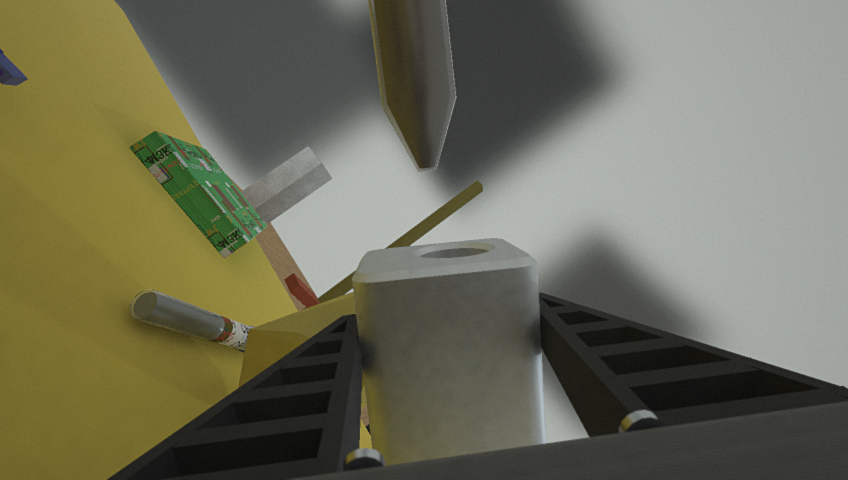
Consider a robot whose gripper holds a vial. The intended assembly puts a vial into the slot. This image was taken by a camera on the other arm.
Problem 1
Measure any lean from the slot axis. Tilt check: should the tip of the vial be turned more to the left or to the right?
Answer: left

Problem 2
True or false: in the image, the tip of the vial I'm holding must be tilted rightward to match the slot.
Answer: False

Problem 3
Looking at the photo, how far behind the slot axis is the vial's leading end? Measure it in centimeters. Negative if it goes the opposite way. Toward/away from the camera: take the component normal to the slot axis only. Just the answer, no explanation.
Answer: -0.5

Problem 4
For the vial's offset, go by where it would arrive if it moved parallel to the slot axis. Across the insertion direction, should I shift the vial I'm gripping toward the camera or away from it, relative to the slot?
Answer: I should shift it away from the camera.

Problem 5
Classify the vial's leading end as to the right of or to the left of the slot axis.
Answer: left

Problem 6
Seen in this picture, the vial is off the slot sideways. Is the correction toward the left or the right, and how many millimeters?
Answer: Toward the right, 5 mm
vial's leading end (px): (427, 170)
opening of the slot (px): (453, 249)
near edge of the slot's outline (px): (455, 256)
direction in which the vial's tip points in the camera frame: [0.12, 0.99, 0.12]
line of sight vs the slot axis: 80°
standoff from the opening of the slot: 2.1 cm
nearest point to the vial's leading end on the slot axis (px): (447, 169)
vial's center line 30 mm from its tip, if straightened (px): (416, 43)
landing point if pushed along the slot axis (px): (434, 254)
